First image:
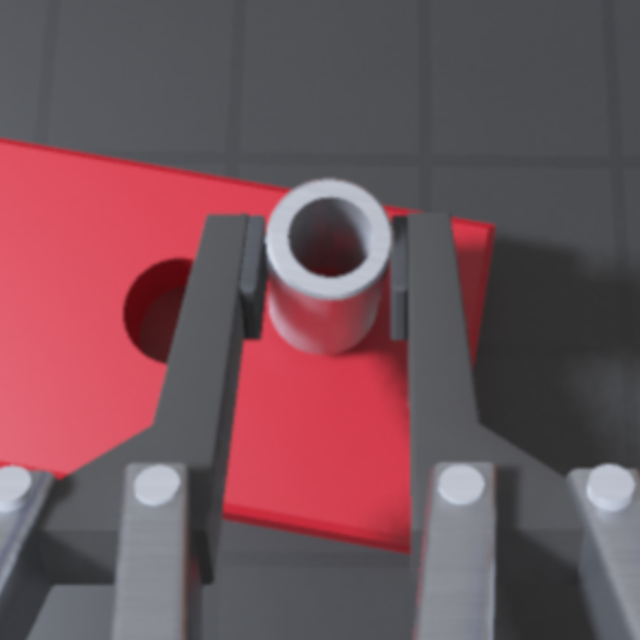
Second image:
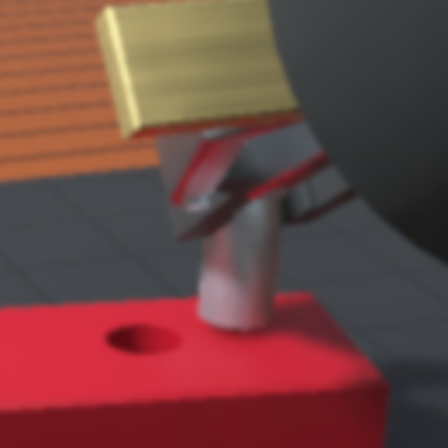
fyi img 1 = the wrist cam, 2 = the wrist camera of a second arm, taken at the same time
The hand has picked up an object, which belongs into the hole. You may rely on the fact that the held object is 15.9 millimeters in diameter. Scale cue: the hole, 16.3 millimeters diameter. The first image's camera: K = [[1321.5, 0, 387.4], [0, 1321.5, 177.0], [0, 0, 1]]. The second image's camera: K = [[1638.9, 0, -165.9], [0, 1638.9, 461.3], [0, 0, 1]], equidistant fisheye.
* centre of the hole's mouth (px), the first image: [177, 310]
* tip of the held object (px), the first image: [323, 301]
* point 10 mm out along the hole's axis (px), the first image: [168, 294]
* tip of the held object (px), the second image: [235, 315]
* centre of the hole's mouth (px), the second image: [143, 339]
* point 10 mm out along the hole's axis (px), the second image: [144, 294]
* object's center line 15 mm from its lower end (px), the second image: [241, 247]
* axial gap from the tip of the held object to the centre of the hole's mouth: 2.3 mm
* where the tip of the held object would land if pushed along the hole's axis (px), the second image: [234, 325]
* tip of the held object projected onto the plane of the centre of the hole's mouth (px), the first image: [323, 305]

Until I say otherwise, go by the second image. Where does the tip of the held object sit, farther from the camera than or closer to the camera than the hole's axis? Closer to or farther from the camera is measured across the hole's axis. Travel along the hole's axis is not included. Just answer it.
farther

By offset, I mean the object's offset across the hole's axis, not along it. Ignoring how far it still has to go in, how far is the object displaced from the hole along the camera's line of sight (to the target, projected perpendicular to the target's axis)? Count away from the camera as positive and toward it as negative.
+10.1 mm

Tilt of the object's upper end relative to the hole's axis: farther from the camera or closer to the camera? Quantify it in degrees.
3° farther

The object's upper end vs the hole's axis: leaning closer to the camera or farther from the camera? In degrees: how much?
3° farther

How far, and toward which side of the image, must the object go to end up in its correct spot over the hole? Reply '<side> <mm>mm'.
left 19.0mm

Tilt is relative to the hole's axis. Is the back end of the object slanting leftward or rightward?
It slants rightward.

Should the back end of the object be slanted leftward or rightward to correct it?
It should be slanted leftward.

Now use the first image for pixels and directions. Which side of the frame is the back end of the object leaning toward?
Right

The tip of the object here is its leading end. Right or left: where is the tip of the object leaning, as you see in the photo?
left
